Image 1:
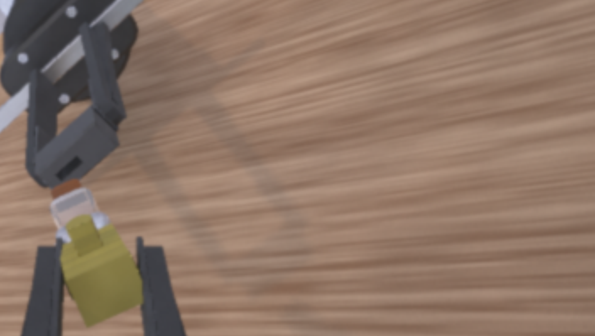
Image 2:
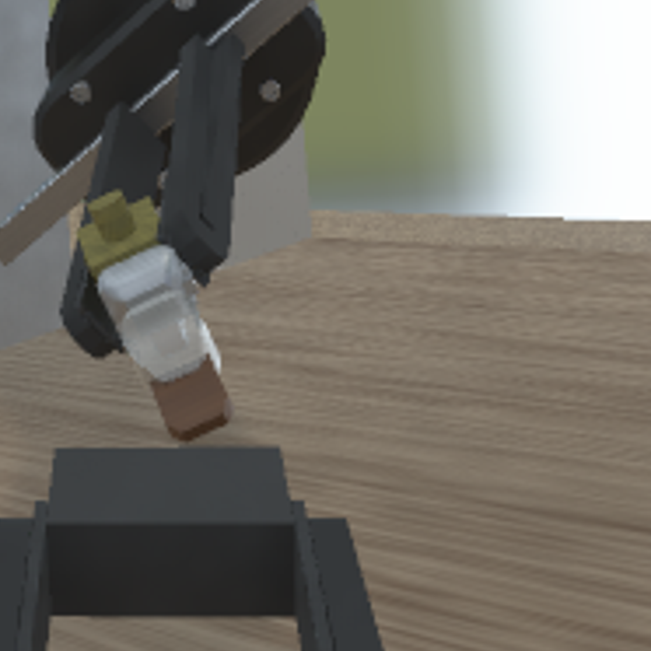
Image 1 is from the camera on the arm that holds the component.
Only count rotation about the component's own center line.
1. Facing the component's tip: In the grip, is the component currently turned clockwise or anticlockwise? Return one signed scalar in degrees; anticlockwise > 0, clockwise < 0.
-21
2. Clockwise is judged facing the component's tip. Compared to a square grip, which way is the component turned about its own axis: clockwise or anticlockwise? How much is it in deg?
Clockwise, 21°
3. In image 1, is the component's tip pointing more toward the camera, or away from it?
Away
